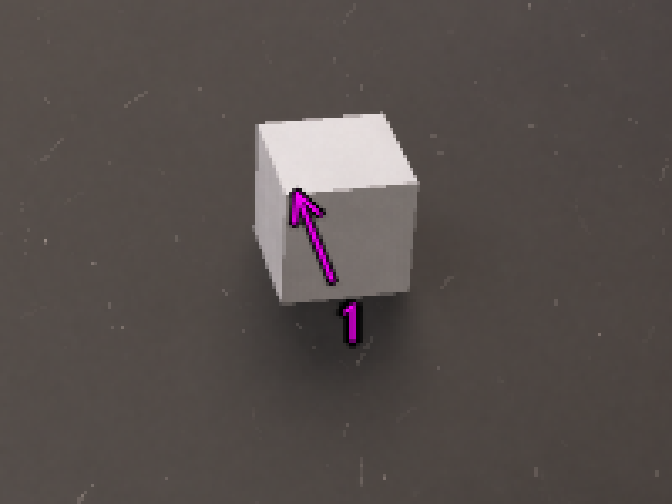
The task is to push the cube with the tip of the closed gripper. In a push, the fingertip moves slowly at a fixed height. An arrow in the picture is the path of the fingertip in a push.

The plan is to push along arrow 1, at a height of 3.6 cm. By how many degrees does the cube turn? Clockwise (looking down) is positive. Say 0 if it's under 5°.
14

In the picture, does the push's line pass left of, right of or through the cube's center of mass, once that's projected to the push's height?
Left of it

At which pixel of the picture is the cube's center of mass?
(332, 207)

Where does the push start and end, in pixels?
From (332, 280) to (297, 193)
